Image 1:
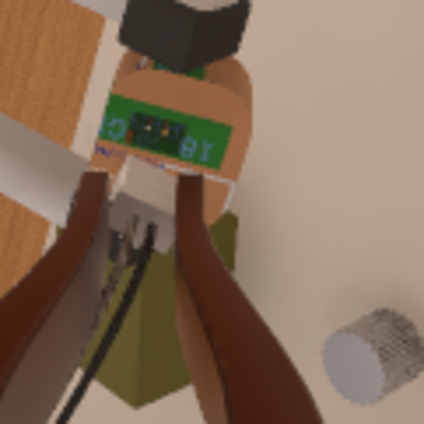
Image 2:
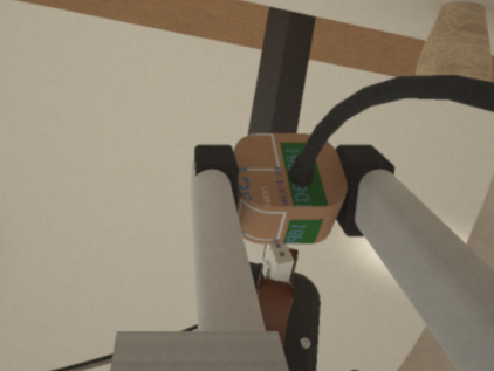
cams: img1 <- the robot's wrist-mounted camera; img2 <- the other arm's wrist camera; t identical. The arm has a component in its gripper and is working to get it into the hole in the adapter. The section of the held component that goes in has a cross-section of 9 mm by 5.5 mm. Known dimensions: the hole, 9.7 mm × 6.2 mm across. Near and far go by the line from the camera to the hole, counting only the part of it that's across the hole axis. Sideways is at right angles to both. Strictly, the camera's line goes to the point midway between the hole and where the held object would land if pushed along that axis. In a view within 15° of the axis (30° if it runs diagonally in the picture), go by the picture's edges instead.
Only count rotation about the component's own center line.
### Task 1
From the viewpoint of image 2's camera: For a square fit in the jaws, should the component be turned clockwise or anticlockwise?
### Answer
Clockwise

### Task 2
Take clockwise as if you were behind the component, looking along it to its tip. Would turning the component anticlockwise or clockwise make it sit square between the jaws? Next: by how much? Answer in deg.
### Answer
Anticlockwise, 28°

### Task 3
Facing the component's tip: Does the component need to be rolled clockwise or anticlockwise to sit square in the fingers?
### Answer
Clockwise
